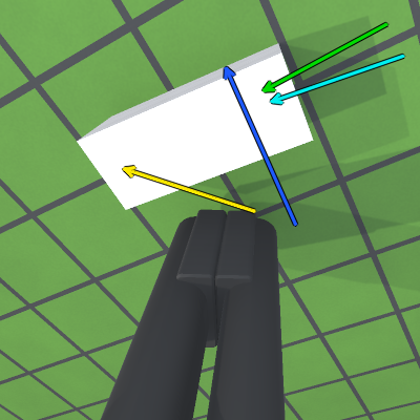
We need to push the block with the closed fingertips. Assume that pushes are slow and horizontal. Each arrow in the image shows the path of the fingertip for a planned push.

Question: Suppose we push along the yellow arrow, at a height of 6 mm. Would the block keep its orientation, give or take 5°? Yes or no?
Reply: No
